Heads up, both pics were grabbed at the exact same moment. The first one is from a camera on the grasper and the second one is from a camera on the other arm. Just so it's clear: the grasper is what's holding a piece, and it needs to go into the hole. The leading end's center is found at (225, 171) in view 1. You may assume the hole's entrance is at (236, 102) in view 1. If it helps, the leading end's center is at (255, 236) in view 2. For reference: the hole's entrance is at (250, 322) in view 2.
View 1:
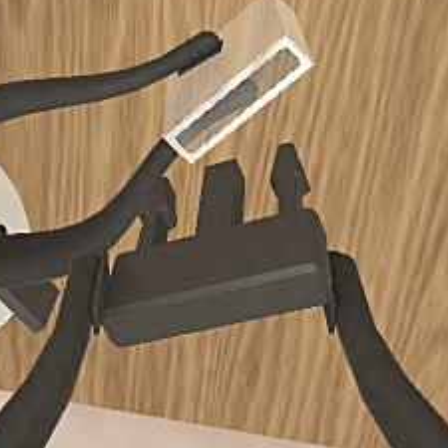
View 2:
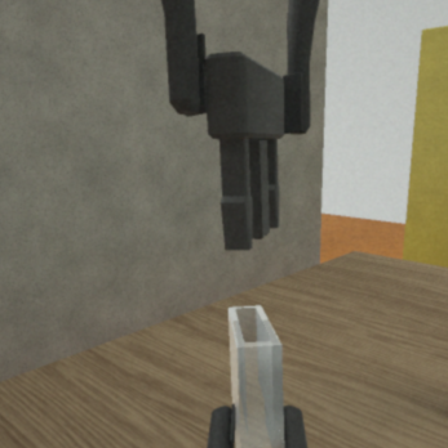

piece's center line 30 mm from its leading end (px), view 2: (250, 111)

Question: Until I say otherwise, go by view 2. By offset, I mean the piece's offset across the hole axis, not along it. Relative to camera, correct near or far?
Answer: Far

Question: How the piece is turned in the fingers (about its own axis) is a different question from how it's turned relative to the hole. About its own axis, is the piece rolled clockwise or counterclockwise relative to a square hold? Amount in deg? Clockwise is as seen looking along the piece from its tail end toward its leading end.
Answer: counterclockwise, 20 degrees
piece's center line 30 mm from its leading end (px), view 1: (215, 269)

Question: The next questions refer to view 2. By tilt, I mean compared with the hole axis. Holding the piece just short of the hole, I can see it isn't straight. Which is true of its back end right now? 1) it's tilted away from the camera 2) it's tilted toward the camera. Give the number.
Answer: 2

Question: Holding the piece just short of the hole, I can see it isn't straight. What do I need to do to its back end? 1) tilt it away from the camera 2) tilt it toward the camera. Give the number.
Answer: 1
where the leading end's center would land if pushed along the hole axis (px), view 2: (258, 328)
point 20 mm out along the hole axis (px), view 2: (248, 249)
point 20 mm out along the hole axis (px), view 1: (241, 141)
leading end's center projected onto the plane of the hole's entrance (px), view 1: (221, 121)

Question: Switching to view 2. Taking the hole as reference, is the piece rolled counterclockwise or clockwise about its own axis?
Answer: clockwise

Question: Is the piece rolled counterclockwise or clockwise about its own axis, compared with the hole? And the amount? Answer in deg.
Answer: clockwise, 21 degrees
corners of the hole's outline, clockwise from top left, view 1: (173, 138), (285, 45), (303, 64), (191, 155)
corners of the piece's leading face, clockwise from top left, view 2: (224, 250), (260, 225), (280, 226), (248, 250)
